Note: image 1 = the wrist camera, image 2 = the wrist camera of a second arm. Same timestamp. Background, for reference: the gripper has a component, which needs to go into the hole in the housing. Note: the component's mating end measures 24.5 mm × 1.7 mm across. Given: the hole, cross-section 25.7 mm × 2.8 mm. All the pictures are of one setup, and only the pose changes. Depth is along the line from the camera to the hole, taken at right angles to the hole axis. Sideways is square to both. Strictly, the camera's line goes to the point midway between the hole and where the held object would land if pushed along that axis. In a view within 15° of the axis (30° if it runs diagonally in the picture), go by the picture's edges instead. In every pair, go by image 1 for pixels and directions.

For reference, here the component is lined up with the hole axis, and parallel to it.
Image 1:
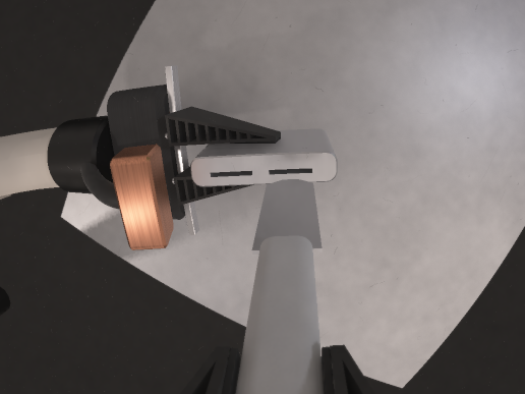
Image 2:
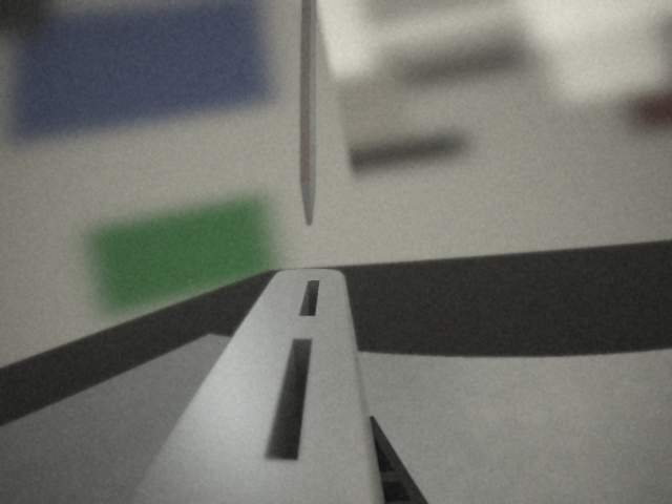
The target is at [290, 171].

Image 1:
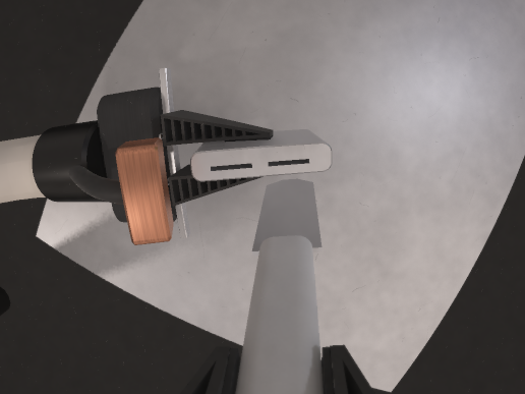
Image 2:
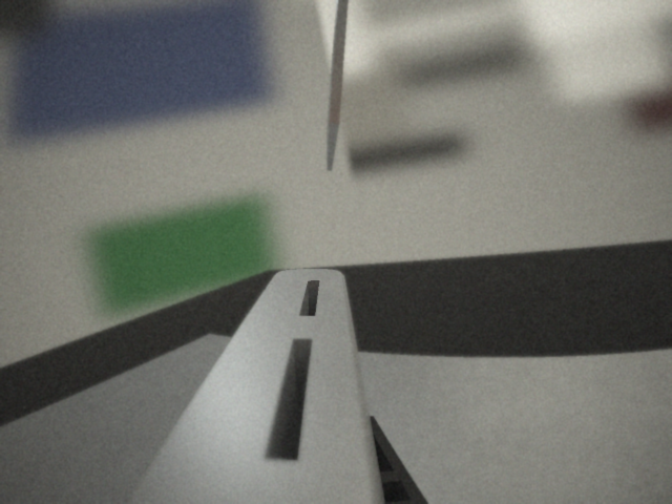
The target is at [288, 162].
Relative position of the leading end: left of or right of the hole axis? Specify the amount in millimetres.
2 mm left

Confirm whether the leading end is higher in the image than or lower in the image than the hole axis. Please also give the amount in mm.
4 mm lower

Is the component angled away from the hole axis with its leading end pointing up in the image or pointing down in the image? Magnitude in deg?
4.5° up
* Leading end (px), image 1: [290, 180]

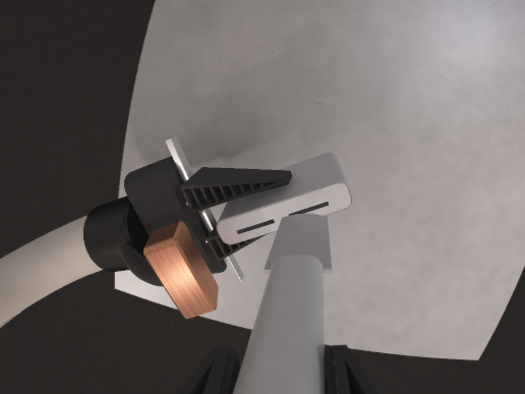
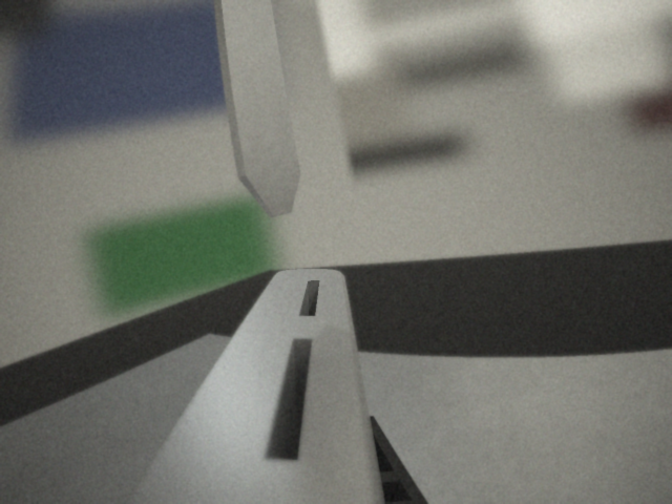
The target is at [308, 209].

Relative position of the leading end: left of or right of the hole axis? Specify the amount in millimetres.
2 mm left

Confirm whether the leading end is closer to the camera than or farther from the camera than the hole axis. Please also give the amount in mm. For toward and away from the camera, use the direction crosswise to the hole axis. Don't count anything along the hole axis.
5 mm closer

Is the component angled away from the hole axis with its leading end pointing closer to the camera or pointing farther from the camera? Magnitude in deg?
9.5° farther
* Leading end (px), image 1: [305, 214]

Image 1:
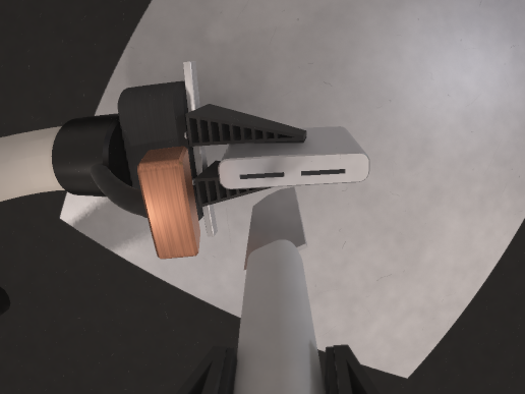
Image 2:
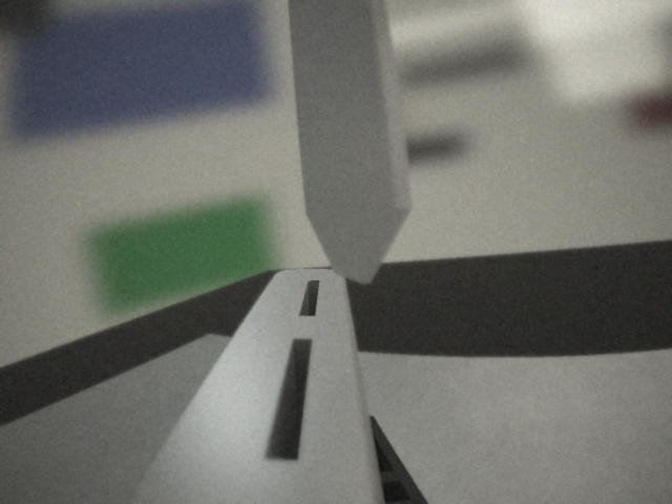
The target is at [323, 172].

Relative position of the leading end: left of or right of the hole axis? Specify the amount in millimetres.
29 mm left

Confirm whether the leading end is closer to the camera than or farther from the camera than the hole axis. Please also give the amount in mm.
4 mm farther

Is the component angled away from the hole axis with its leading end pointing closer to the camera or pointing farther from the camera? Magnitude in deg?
4.9° farther
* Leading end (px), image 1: [274, 193]

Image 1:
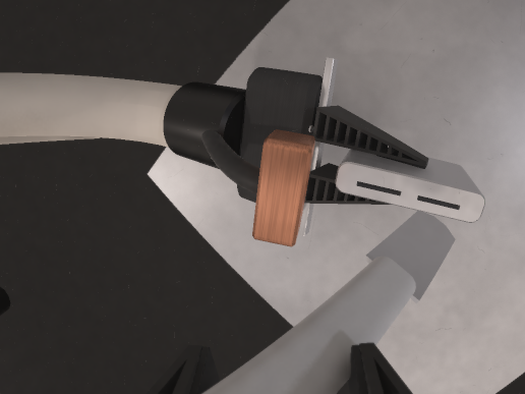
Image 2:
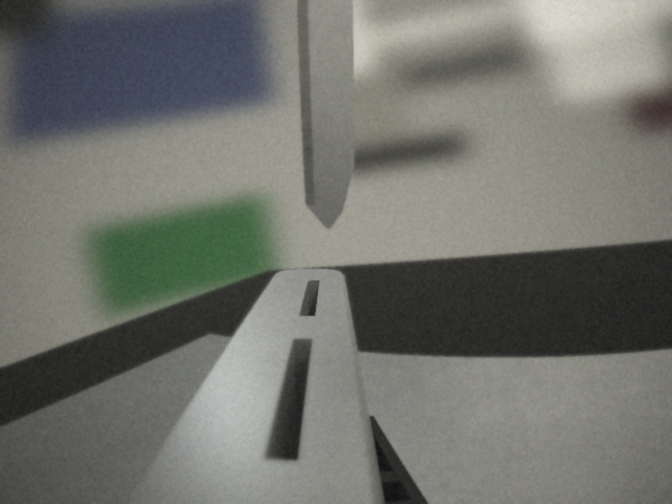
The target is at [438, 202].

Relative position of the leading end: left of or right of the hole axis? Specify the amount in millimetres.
3 mm left

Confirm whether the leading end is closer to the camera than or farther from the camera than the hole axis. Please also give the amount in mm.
4 mm farther

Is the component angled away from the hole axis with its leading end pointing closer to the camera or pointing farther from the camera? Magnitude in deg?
12.5° farther
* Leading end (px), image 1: [439, 221]
